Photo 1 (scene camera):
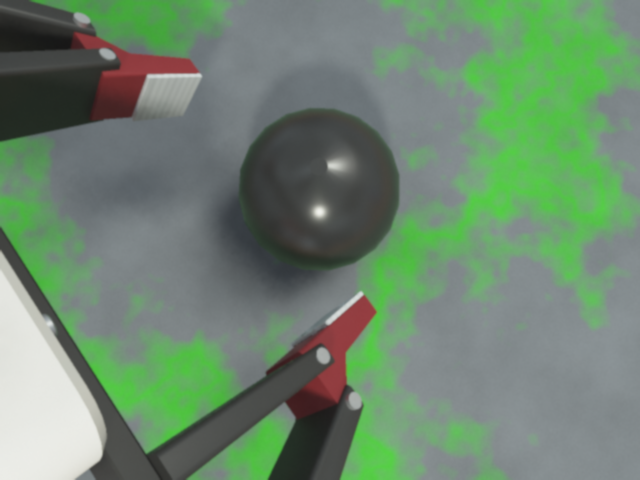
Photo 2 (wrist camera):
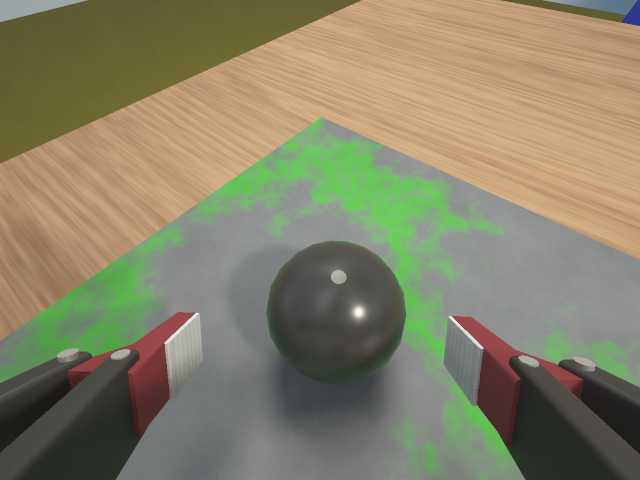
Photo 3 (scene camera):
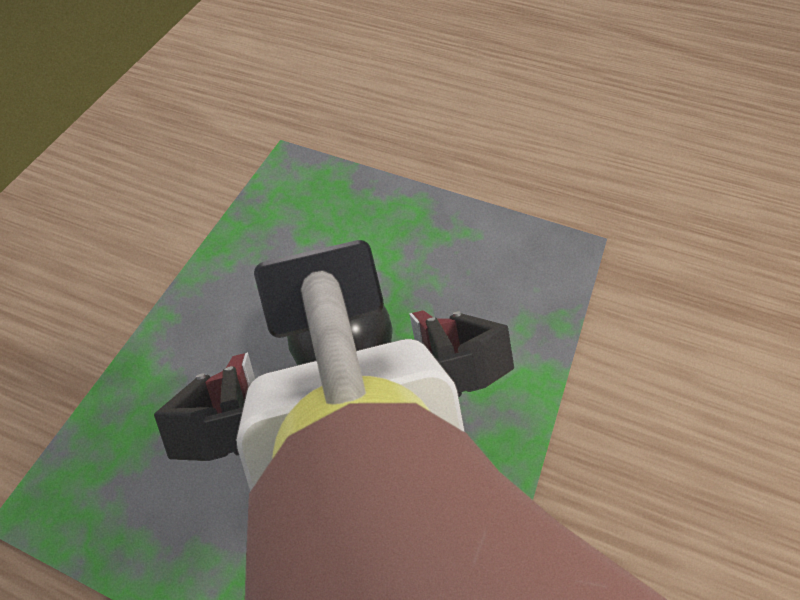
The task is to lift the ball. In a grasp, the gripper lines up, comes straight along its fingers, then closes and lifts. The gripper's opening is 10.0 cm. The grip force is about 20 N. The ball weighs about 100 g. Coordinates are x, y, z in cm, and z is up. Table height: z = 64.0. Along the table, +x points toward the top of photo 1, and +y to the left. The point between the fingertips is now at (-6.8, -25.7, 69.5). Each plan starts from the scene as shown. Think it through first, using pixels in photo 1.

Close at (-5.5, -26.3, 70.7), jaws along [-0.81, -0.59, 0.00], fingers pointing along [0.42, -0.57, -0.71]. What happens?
Open fingertips: (201, 49) and (363, 266)
Their height above the table: 6.7 cm
Way in: clear.
The fingers overlap it by 0.5 cm from their tips.
They meet a corner or a slope.
That's too steep for friction to hold.
Answer: It slips out as the fingers close.

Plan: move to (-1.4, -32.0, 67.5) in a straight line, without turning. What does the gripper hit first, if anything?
Path of the gripper's tip: (265, 196) to (413, 89)
Height above the table: 5.5 cm to 3.5 cm
Nothing is in the way.
Answer: Nothing

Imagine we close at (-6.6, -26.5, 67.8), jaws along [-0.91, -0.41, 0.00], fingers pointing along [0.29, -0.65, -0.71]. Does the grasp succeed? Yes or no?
Open fingertips: (245, 101) and (339, 310)
Their height above the table: 3.8 cm
Way in: clear.
The fingers overlap it by 2.3 cm from their tips.
Width at the pads: 6.4 cm
Once gripped, the pads press on it about 15° from head-on.
Weight: about 100 g
Center of mass: (319, 191)
The pads can hold that.
Answer: Yes

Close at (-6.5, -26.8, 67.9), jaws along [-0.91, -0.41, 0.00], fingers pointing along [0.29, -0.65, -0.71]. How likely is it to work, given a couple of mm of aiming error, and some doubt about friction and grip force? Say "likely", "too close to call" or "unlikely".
Open fingertips: (250, 96) and (345, 306)
Their height above the table: 3.9 cm
Way in: clear.
The fingers overlap it by 2.4 cm from their tips.
Width at the pads: 6.5 cm
Once gripped, the pads press on it about 15° from head-on.
Weight: about 100 g
Center of mass: (319, 191)
The pads can hold that.
Answer: likely

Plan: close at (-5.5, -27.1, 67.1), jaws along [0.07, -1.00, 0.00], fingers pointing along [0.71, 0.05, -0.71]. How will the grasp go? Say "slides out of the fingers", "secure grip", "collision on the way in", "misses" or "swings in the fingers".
Open fingertips: (194, 189) and (417, 173)
Their height above the table: 3.1 cm
Way in: clear.
The fingers overlap it by 4.1 cm from their tips.
Width at the pads: 6.9 cm
Once gripped, the pads press on it head-on.
Weight: about 100 g
Center of mass: (319, 191)
The pads can hold that.
Answer: secure grip

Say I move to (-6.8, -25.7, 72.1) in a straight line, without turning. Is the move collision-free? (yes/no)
Path of the gripper's tip: (265, 196) to (254, 177)
Height above the table: 5.5 cm to 8.1 cm
Nothing is in the way.
Answer: yes

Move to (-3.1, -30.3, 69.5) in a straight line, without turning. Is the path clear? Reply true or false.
Path of the gripper's tip: (265, 196) to (385, 106)
Height above the table: 5.5 cm to 5.5 cm
Nothing is in the way.
Answer: true
